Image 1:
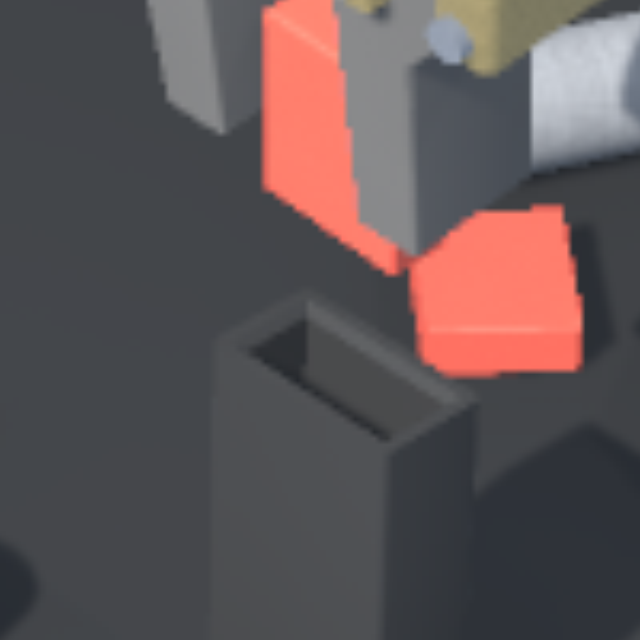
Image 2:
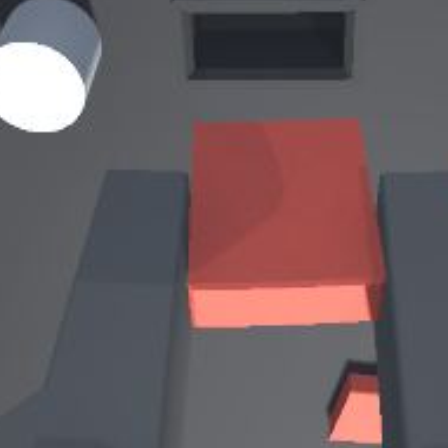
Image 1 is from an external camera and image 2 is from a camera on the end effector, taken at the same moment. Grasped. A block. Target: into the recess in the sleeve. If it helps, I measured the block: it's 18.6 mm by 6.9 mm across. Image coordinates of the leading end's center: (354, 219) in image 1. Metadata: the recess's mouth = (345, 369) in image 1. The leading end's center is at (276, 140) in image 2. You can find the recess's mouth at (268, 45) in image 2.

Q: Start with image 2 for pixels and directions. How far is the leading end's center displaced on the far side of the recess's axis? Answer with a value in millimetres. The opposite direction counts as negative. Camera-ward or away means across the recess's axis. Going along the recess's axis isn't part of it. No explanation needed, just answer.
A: 0.6

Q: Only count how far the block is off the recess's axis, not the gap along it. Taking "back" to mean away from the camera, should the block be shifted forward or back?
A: forward

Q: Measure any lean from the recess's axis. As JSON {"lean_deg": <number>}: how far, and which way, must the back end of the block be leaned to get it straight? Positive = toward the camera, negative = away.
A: {"lean_deg": 5}

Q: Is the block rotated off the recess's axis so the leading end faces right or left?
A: left

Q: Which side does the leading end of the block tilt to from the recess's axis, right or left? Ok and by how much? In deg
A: left, 3°
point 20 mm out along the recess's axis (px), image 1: (350, 213)
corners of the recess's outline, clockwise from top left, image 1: (245, 342), (307, 307), (446, 396), (385, 432)
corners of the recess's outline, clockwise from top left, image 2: (189, 16), (345, 16), (344, 72), (193, 73)
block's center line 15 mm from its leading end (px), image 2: (282, 237)
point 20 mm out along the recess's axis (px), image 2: (265, 134)
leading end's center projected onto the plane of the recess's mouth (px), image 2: (277, 49)
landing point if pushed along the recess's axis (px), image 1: (349, 377)

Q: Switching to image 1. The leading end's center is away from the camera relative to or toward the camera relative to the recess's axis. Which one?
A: toward
